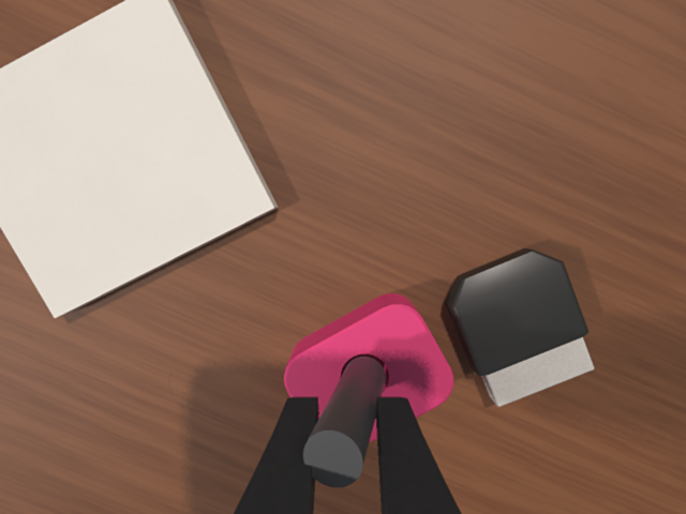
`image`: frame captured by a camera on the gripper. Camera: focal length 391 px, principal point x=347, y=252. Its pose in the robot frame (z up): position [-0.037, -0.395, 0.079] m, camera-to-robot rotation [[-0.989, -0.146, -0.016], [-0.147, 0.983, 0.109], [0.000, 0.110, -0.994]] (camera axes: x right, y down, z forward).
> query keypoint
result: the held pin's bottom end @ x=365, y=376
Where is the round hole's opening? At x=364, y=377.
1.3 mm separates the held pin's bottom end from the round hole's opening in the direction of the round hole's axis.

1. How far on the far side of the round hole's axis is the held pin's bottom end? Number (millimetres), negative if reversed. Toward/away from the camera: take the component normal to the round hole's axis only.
-1
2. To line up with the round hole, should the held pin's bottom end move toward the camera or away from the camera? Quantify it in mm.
1 mm away
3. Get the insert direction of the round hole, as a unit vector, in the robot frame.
[0.00, 0.00, -1.00]
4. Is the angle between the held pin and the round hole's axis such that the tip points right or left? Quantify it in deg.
12.1° right
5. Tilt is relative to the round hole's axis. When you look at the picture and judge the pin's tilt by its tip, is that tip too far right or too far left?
The tip is too far right.
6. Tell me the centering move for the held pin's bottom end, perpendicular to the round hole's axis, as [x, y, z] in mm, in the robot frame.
[-0.1, 0.8, 0.0]
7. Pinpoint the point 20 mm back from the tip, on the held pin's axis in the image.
x=350, y=413
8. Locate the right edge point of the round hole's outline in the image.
x=388, y=374
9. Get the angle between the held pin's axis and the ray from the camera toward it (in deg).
26.0
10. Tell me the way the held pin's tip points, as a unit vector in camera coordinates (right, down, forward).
[0.21, -0.12, 0.97]
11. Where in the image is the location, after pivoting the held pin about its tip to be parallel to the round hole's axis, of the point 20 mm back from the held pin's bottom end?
x=369, y=414
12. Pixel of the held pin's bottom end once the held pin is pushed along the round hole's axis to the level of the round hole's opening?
x=364, y=374
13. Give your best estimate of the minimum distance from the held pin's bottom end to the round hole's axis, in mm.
1
